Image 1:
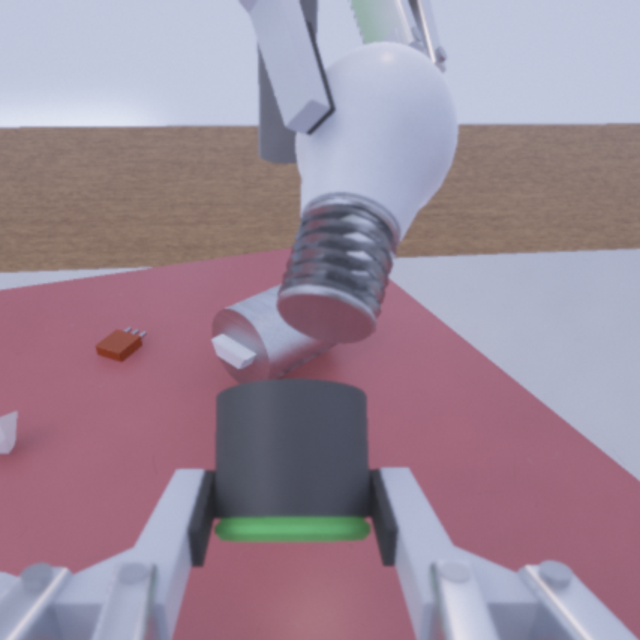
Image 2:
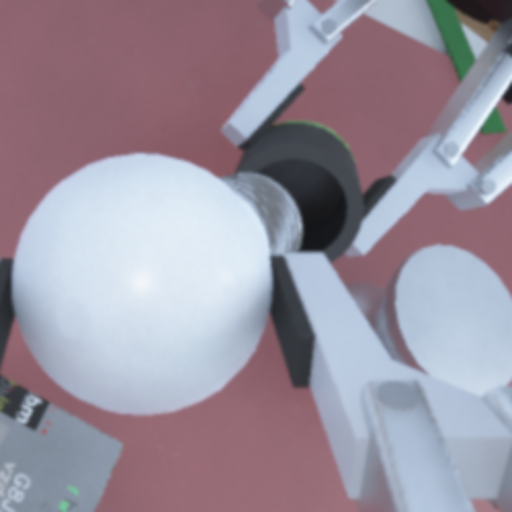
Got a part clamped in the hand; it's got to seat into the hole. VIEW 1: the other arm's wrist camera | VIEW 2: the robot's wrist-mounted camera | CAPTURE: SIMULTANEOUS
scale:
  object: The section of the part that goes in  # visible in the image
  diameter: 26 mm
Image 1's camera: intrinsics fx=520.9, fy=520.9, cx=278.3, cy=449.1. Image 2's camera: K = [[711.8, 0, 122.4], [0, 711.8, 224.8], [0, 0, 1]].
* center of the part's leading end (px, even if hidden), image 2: [248, 227]
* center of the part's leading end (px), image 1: [324, 320]

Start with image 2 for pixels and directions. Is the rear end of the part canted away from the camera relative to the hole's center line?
no

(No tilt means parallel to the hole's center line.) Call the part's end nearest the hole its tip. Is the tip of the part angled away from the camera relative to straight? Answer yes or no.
yes
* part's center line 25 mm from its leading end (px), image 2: [206, 248]
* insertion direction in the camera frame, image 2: [0.24, -0.32, 0.91]
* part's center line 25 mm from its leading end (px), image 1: [349, 232]
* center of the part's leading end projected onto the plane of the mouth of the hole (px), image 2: [255, 200]
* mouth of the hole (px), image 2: [292, 209]
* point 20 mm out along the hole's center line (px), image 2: [290, 236]
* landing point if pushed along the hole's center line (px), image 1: [326, 404]
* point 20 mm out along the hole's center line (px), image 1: [290, 316]
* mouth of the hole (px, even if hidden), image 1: [291, 399]

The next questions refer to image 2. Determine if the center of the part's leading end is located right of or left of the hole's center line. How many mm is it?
9.7 mm left

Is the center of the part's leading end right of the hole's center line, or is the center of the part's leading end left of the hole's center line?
left

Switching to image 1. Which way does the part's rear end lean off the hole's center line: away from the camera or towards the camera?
away

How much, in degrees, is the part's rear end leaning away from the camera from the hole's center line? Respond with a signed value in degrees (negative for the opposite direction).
5

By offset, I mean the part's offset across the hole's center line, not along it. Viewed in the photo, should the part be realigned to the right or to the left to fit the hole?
Left

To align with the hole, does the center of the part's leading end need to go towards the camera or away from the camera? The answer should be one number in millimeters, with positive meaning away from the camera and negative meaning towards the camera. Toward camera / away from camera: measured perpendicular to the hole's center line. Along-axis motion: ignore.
-5.3

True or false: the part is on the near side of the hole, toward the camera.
False
